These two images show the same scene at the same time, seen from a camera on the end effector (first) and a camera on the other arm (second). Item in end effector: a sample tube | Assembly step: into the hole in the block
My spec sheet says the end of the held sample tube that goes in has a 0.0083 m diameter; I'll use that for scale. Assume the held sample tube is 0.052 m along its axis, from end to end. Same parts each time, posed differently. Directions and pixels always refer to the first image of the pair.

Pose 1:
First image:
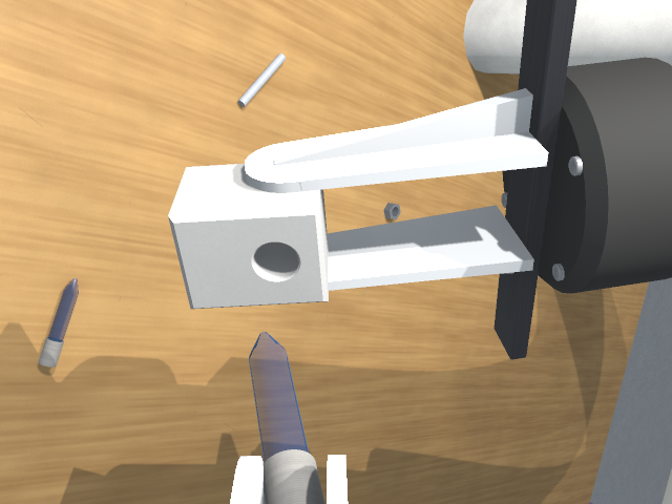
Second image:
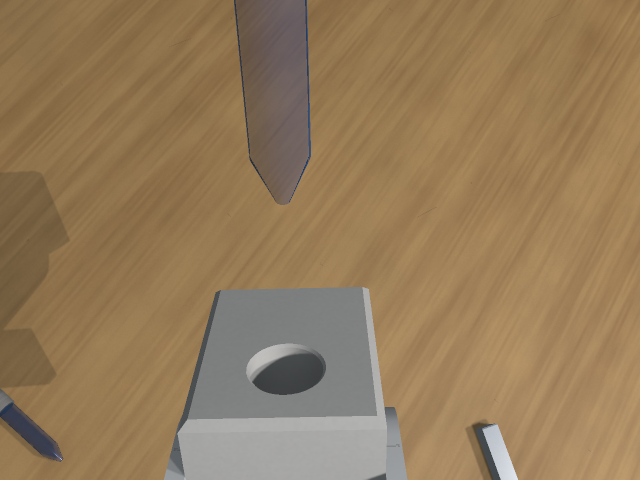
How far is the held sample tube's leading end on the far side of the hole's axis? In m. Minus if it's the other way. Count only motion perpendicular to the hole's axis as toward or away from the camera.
-0.001
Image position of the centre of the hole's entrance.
(276, 262)
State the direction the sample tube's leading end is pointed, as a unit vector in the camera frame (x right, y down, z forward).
[-0.21, -0.54, 0.81]
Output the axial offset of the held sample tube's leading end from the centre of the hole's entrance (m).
0.029

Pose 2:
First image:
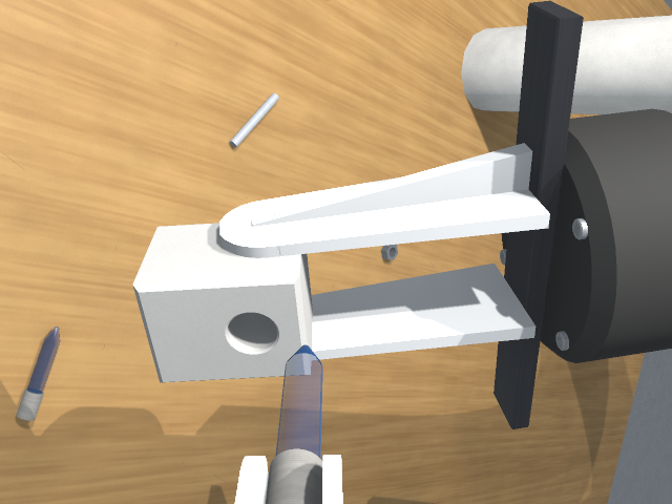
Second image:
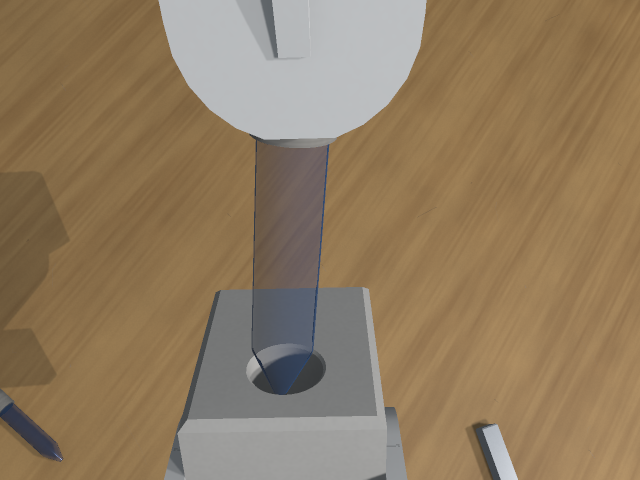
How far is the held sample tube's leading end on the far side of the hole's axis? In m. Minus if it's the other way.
-0.002
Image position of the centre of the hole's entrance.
(252, 333)
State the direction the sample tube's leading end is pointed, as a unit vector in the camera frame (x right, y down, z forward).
[0.00, -0.46, 0.89]
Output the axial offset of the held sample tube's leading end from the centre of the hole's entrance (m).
0.006

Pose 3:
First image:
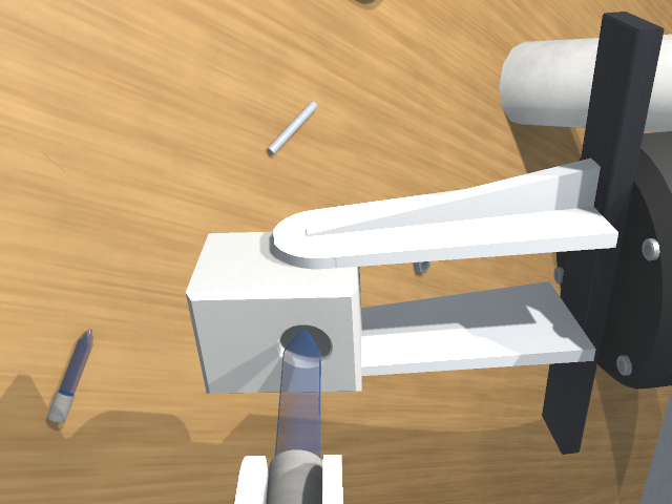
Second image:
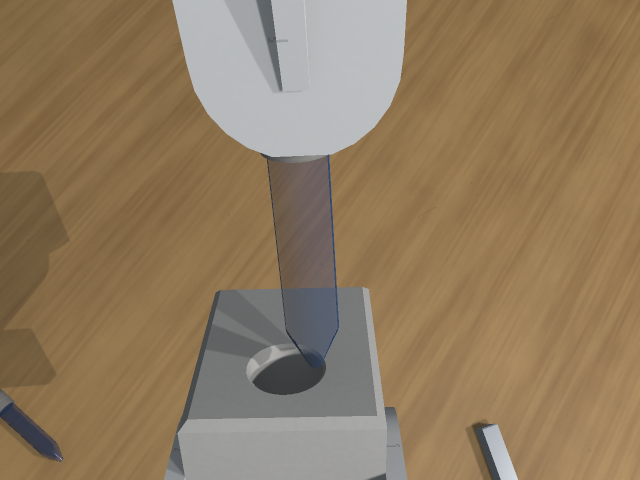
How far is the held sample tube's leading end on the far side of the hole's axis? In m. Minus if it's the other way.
-0.005
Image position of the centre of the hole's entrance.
(304, 347)
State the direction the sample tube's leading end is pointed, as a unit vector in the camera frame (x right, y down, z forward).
[-0.01, -0.55, 0.83]
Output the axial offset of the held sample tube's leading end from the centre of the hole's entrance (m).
0.001

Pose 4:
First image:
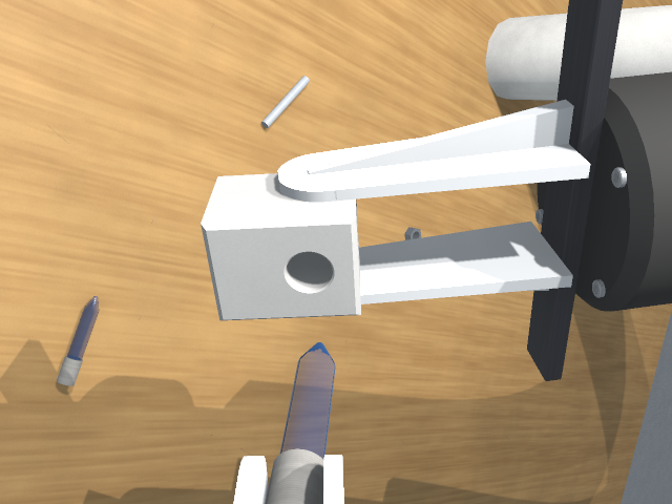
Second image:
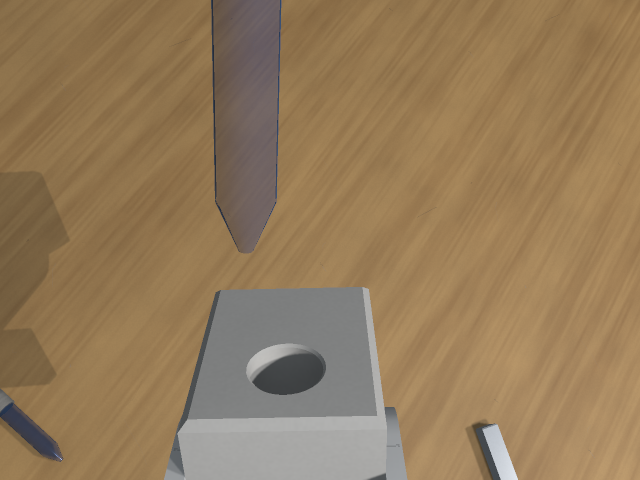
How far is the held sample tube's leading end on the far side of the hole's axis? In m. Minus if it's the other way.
0.004
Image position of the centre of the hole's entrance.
(309, 272)
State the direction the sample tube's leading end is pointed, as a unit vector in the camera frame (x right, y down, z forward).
[0.07, -0.47, 0.88]
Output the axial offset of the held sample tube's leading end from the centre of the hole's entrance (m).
0.023
